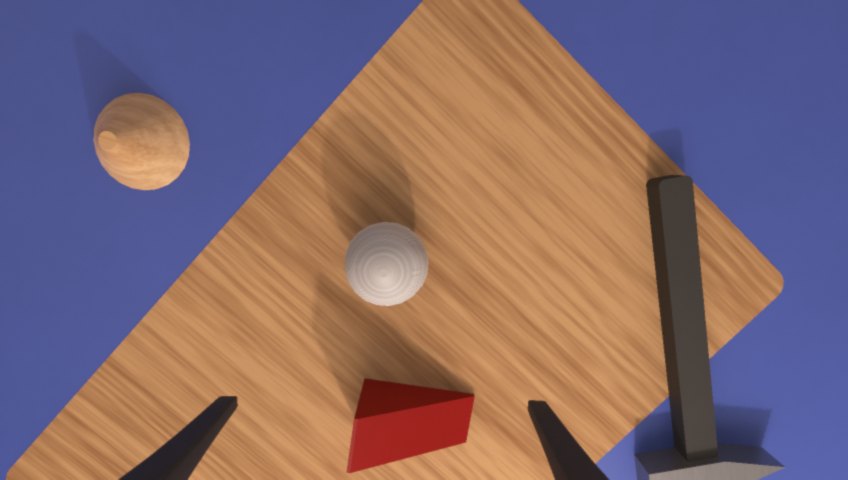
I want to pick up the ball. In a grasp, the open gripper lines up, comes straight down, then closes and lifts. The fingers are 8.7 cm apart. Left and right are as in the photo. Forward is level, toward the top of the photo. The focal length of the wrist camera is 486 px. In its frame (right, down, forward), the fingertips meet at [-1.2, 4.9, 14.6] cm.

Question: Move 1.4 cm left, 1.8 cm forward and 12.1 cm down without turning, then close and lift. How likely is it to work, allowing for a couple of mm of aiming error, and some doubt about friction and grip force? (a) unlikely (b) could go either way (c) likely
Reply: b

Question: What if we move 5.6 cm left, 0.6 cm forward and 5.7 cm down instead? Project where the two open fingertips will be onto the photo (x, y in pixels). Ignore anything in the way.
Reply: [152, 320] and [364, 323]

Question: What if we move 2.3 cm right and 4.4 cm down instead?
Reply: [339, 345] and [562, 349]

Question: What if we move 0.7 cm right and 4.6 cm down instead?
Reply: [297, 344] and [519, 347]

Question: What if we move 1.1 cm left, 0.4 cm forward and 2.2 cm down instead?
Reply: [228, 360] and [482, 364]

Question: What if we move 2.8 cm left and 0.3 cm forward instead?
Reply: [143, 393] and [435, 397]

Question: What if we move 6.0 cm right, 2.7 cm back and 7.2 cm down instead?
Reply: [433, 377] and [623, 380]

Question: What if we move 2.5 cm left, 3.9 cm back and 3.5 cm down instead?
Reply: [213, 450] and [440, 453]
